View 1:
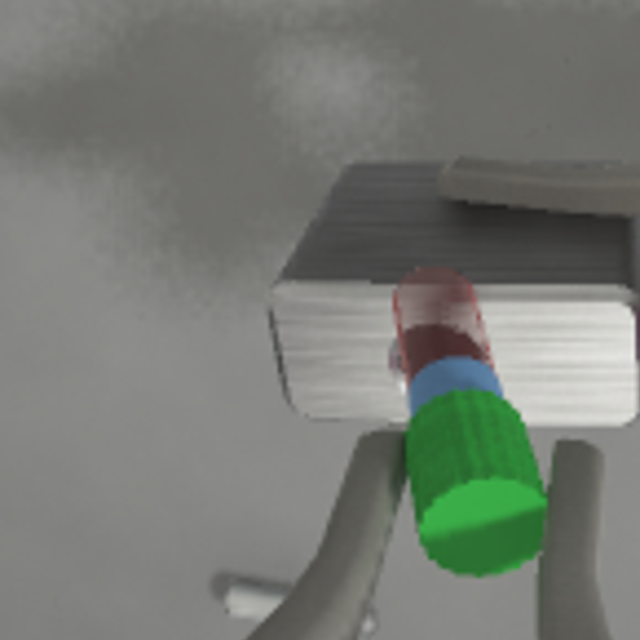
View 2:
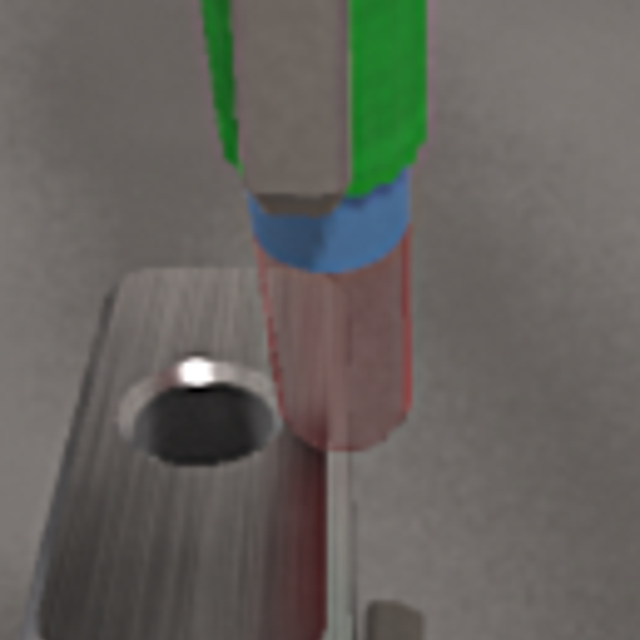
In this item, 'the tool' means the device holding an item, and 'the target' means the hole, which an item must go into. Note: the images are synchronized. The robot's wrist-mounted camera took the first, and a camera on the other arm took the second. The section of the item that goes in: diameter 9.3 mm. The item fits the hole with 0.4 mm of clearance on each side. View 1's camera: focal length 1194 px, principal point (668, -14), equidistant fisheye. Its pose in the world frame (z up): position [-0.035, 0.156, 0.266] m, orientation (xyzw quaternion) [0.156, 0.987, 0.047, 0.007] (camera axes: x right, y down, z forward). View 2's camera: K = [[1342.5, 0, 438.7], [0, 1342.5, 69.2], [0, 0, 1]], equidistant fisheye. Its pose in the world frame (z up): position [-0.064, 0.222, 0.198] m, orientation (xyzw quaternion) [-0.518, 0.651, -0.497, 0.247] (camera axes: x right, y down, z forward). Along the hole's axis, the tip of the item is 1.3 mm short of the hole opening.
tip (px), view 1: (433, 297)
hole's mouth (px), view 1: (438, 366)
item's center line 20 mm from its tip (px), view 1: (456, 402)
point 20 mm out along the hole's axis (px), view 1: (407, 472)
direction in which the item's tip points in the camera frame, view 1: [-0.28, -0.28, 0.92]
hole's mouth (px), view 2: (202, 411)
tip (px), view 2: (345, 402)
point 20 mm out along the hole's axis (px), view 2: (179, 160)
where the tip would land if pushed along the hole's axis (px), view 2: (345, 417)
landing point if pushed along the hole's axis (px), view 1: (435, 292)
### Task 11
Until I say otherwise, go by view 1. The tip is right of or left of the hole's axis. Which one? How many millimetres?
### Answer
2.9 mm left
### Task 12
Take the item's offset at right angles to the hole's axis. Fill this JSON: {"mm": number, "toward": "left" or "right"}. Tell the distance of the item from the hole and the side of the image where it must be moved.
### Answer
{"mm": 2.9, "toward": "right"}
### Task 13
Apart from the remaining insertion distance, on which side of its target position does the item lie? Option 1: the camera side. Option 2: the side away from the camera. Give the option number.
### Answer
1
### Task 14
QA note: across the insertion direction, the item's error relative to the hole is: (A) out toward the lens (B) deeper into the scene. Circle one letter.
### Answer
A
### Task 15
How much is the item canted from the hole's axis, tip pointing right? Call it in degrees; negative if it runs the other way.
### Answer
-16
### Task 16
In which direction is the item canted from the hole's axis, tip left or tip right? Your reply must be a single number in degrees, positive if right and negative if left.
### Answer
-16
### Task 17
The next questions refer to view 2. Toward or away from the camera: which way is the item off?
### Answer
Toward the camera
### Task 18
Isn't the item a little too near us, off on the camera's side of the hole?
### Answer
Yes
